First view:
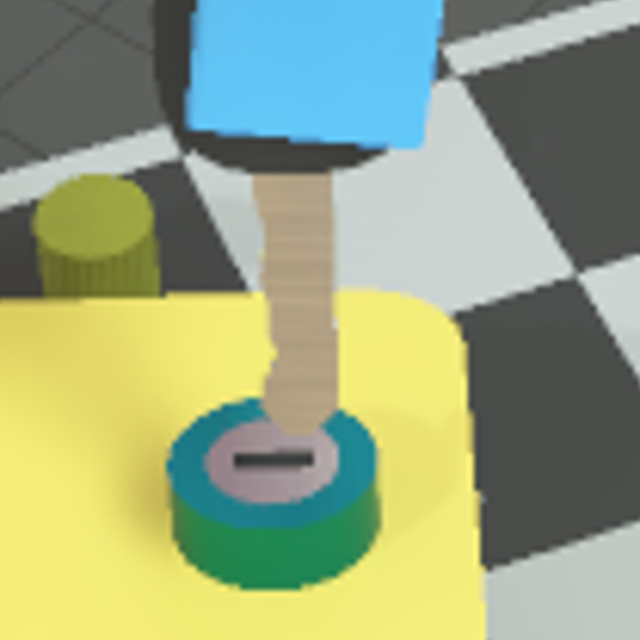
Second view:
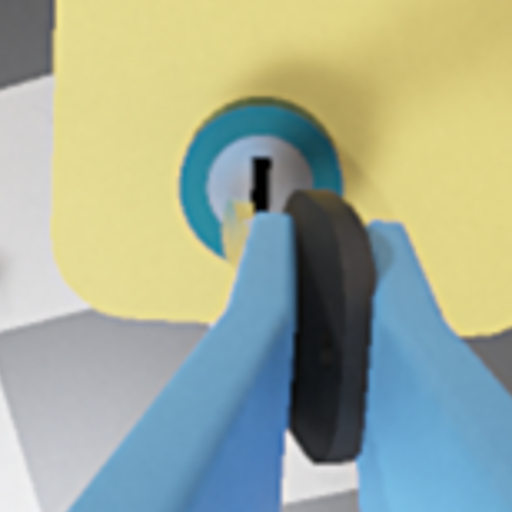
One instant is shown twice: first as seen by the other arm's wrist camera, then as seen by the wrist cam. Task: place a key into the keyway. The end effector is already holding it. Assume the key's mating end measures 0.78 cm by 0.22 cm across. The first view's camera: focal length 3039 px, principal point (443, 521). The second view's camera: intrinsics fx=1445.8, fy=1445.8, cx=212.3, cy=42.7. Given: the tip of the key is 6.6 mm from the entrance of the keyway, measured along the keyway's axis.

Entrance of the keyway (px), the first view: (272, 460)
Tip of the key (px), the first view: (300, 430)
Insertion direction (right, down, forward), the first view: [0.01, 0.77, 0.64]
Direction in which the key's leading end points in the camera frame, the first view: [0.01, 0.91, 0.43]
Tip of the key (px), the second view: (230, 221)
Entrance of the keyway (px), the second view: (260, 187)
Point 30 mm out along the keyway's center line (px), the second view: (257, 245)
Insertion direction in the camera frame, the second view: [0.05, -0.11, 0.99]
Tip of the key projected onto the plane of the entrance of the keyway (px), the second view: (232, 210)
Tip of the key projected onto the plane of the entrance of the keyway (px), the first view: (303, 481)
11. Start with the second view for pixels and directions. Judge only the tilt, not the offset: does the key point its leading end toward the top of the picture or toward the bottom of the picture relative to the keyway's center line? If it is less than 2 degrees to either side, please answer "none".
none
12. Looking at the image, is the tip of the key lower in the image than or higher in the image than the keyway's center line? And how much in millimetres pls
Lower, 3.0 mm
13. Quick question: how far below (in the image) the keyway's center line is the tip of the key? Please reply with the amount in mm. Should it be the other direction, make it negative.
3.0
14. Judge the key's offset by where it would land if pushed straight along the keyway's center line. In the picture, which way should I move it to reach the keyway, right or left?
right
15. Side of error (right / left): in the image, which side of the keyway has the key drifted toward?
Left
